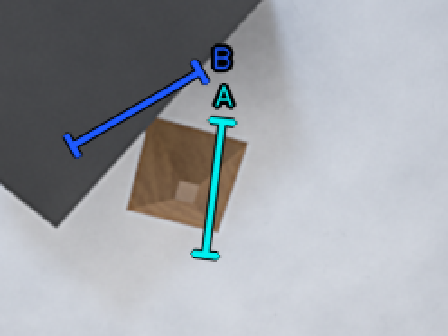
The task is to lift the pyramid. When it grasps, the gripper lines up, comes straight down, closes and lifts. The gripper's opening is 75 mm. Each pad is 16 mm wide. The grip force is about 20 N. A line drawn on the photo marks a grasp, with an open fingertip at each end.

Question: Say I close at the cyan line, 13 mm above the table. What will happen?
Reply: It slips out of the fingers as they lift.
